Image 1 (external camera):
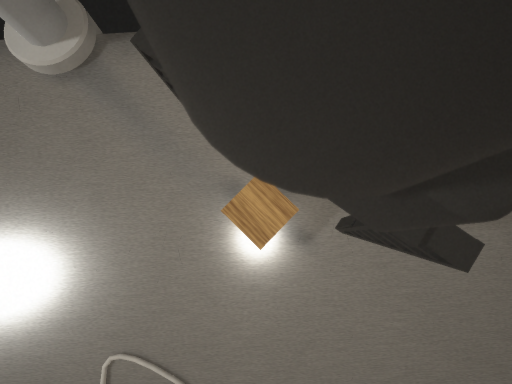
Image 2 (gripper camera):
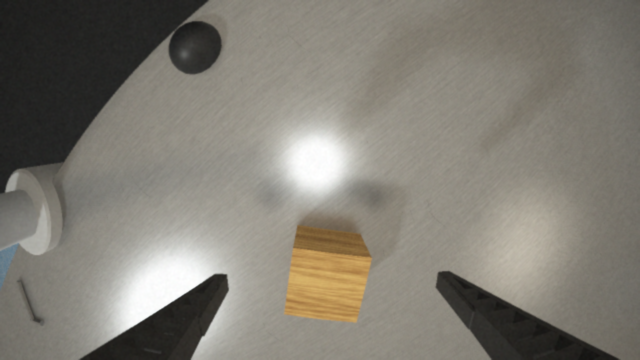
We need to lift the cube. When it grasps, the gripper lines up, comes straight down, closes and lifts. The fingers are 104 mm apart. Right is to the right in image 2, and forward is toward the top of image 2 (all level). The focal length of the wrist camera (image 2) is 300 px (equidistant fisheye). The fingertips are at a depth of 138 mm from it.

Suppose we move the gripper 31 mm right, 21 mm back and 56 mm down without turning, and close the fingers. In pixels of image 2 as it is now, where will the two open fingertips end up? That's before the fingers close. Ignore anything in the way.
[297, 273] and [443, 268]

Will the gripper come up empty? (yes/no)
yes

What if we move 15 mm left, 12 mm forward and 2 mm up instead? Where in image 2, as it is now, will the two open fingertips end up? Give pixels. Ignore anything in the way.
[194, 260] and [412, 262]

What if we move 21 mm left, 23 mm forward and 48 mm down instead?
[213, 213] and [379, 214]
